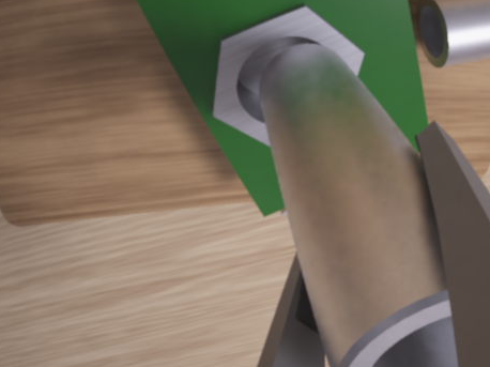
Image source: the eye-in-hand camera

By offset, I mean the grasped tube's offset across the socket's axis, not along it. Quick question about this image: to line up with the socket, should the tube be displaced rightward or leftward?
It should be displaced leftward.
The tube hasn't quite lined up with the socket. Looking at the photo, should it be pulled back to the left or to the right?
It should be pulled back to the left.
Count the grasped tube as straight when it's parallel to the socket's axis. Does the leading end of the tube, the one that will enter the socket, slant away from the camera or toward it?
away
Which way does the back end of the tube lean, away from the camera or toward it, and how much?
Toward the camera, 9.2 degrees.
